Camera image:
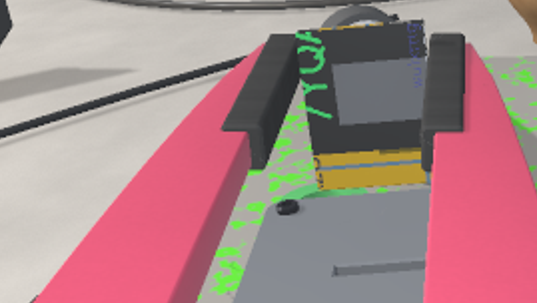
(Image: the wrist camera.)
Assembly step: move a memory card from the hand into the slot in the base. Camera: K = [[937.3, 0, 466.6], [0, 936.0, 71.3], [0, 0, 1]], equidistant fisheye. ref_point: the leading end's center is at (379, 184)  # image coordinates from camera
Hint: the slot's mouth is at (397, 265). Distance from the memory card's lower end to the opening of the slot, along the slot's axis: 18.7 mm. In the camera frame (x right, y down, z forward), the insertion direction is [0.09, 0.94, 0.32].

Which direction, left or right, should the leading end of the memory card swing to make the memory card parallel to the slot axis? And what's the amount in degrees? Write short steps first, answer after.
Leading end at (379, 184)
30 mm back along its center line: (360, 36)
If it were straight, that would be at (358, 38)
The difference has a component of 1.6 px right
At about 5.4 px/mm, that's 1.6 / 5.4 = 0.3 mm
Its rear end leans asin(0.3 / 30) = 1° that way, so its leading end points left
Final answer: Right, 1°

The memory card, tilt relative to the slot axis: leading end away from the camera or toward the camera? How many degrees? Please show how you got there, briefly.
Leading end at (379, 184)
30 mm back along its center line: (360, 36)
If it were straight, that would be at (358, 38)
The difference has a component of 1.9 px away from the camera
At about 1.49 px/mm, that's 1.9 / 1.49 = 1.3 mm
Its rear end leans asin(1.3 / 30) = 2° that way, so its leading end points toward the camera
Final answer: Toward, 2°

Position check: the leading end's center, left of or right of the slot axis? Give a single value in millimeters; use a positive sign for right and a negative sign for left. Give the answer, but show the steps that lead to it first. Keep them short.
Leading end at (379, 184), slot at (397, 265)
Gap along the axis ≈ 18.7 mm
Pushed straight in, it lands at (391, 266)
Its miss has a component of 6.6 px left
Scale that way ≈ 4.9 px/mm
Offset = 6.6 / 4.9 = 1.3 mm
Final answer: -1.3
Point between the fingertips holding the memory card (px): (366, 52)
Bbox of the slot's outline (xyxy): [334, 255, 461, 275]
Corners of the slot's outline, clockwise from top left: (336, 265), (461, 255), (461, 264), (334, 275)
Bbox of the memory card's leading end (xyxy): [318, 178, 440, 191]
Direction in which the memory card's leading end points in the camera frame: [0.09, 0.96, 0.28]
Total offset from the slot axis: 1.4 mm
